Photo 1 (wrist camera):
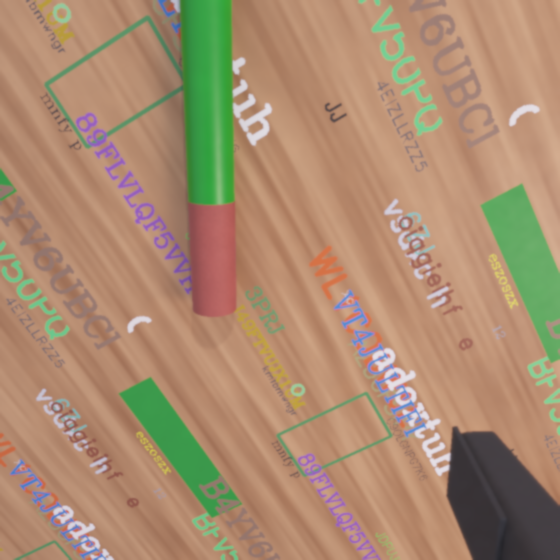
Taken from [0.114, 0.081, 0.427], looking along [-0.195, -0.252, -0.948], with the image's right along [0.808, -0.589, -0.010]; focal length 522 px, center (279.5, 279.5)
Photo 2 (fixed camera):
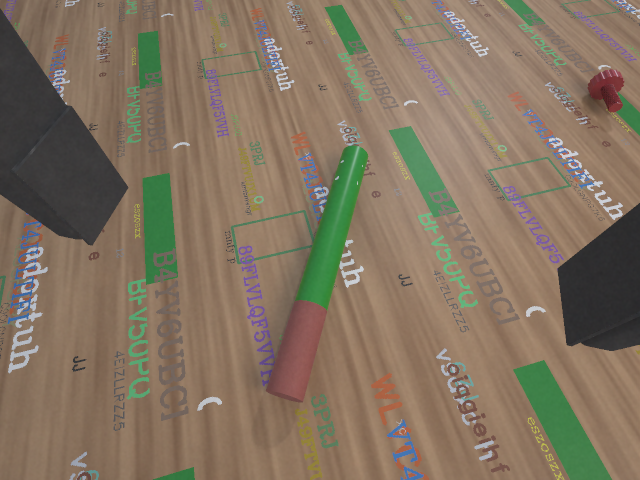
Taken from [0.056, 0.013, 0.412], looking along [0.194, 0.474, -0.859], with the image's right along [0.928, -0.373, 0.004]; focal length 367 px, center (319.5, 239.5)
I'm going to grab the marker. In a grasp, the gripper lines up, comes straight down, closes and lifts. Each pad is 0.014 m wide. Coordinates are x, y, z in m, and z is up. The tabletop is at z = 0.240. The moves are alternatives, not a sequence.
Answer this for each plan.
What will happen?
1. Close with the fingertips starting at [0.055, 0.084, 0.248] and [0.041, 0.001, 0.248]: A finger catches its edge, and pushes it aside.
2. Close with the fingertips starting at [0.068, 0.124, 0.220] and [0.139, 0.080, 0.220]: A finger hits the table on the way in.
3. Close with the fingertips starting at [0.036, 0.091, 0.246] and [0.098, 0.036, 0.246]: It's held firmly, and lifts cleanly.
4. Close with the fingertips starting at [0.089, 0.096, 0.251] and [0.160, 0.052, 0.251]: A finger hits the marker on the way in.
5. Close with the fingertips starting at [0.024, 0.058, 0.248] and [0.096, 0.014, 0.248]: It's held firmly, and lifts cleanly.
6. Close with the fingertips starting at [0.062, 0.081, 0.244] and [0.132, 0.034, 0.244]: It's held firmly, and lifts cleanly.
